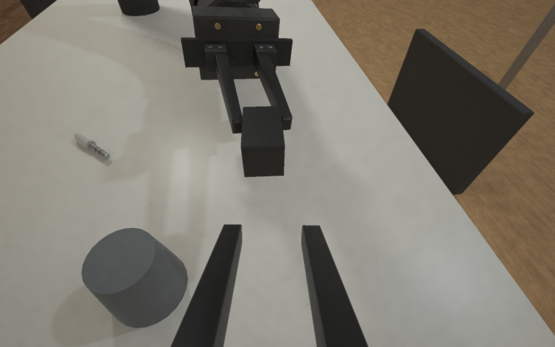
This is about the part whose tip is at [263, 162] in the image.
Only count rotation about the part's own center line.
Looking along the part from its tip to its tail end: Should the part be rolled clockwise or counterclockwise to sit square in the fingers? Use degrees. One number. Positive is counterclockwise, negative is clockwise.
-4.7

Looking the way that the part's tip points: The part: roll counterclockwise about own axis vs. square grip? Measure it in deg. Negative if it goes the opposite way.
-4.7
